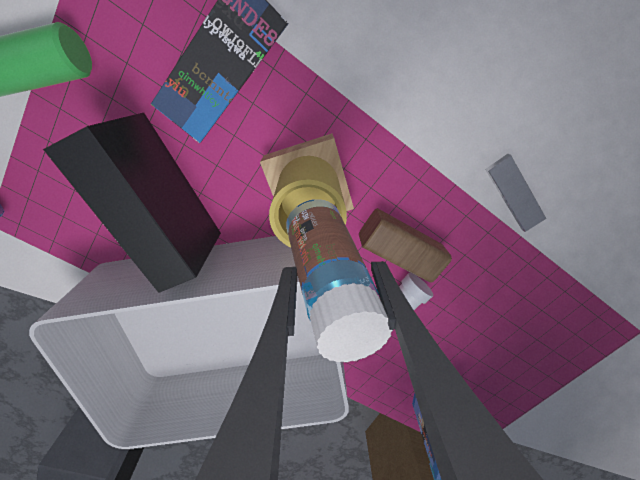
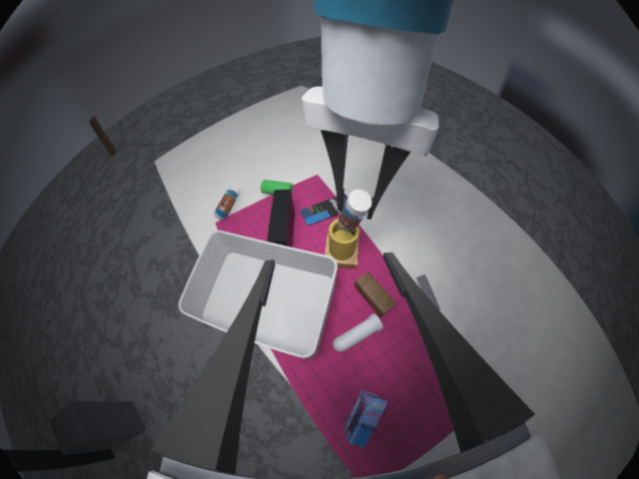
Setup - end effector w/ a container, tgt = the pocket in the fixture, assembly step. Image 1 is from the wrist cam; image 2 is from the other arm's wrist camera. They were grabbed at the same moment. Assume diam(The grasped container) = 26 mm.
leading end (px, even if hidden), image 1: (313, 221)
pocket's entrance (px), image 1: (308, 217)
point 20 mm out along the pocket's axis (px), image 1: (307, 234)
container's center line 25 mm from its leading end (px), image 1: (324, 253)
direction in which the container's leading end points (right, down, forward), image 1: [-0.21, -0.59, 0.78]
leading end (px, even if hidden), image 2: (347, 222)
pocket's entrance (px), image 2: (344, 230)
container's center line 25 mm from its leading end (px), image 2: (351, 215)
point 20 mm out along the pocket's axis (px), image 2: (345, 221)
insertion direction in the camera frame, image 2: [0.02, 0.50, 0.87]
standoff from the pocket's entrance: 14 mm
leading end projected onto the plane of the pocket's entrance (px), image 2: (346, 228)
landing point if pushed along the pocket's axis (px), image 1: (312, 210)
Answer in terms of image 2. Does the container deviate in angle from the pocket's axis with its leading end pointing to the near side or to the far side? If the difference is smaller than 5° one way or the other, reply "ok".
far side
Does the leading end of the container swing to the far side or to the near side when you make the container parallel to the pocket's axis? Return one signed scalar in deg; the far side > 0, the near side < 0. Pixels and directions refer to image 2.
-12.7
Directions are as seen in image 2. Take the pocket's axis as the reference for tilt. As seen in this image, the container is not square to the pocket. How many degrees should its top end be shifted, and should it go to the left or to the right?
7.9 degrees, to the left
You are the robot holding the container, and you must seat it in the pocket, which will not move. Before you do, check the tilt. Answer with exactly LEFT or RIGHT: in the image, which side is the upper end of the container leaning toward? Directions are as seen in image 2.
RIGHT
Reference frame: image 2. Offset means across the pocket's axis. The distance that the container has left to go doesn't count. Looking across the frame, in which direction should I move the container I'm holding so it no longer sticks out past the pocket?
To the left.
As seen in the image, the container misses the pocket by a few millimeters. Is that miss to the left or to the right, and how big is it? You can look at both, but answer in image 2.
To the right, 3 mm
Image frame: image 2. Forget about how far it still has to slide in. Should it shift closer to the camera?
Yes
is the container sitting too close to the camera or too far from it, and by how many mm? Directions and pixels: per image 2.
too far from the camera, 3 mm
